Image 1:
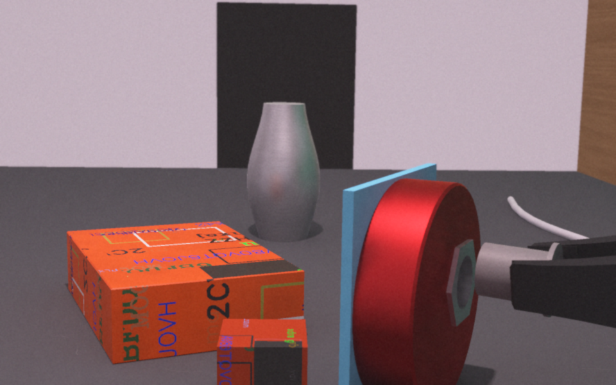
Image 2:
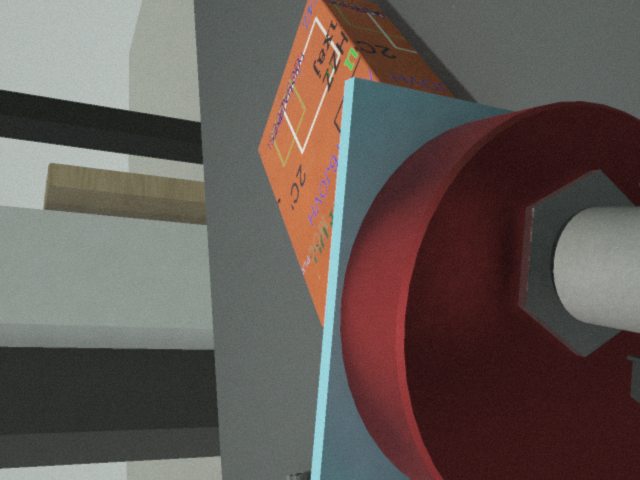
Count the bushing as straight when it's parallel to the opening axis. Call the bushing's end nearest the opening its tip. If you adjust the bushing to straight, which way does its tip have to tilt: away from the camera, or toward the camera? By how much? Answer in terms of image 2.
Away from the camera, 1.6 degrees
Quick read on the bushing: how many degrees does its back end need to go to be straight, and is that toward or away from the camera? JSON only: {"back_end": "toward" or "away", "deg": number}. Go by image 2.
{"back_end": "toward", "deg": 1.6}
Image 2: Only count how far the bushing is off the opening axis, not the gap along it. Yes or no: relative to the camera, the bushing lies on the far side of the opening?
No
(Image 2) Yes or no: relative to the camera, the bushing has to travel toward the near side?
No
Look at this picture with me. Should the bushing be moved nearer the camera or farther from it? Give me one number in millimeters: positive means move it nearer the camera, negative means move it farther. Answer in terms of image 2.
-6.8 mm
